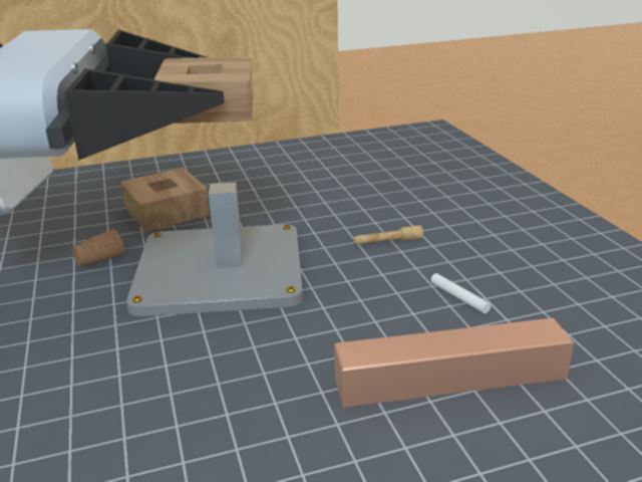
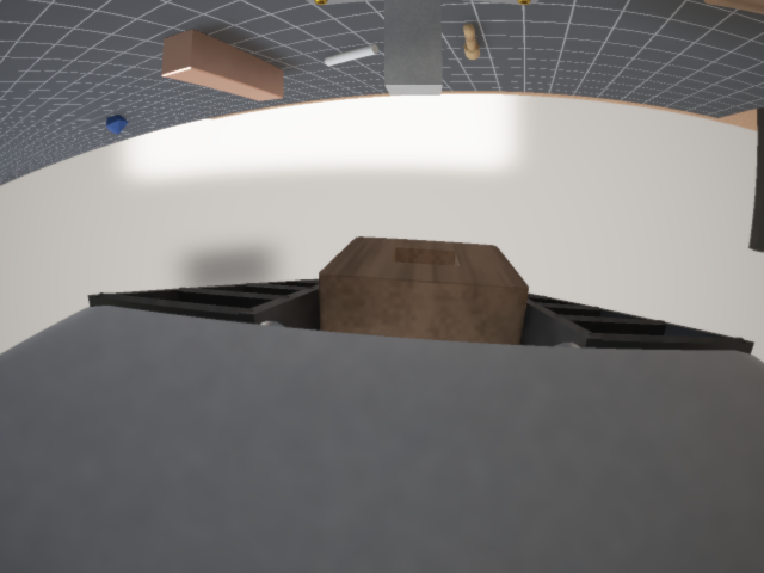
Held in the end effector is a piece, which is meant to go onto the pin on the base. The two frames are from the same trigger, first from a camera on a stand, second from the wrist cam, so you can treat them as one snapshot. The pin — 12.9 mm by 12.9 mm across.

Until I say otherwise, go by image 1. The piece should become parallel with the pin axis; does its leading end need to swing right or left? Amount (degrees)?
0.5° right
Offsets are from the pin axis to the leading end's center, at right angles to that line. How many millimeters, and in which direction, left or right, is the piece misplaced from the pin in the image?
3 mm, left
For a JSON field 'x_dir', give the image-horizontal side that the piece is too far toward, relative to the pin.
left
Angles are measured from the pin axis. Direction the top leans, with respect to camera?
Toward the camera.
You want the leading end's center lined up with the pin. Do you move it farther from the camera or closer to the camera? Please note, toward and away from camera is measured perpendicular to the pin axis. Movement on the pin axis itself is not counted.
closer
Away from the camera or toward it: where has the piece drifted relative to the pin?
Away from it
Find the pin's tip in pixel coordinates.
(222, 188)
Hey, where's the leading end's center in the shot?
(208, 107)
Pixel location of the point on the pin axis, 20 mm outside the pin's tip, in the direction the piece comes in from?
(218, 150)
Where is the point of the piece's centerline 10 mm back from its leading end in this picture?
(206, 87)
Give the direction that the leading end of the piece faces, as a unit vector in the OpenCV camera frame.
[0.01, 0.87, 0.49]
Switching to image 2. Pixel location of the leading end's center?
(425, 255)
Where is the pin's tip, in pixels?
(414, 90)
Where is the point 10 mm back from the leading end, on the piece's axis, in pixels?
(422, 295)
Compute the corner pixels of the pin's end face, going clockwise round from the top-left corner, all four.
(384, 84), (442, 84), (440, 95), (390, 95)
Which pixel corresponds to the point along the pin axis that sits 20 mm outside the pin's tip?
(414, 171)
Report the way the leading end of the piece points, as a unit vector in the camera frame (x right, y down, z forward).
[0.03, -0.95, -0.30]
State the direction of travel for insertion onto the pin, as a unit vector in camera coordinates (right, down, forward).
[0.00, -0.96, -0.29]
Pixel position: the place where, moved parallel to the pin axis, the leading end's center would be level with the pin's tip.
(427, 87)
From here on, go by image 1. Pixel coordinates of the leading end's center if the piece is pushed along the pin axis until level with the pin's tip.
(216, 186)
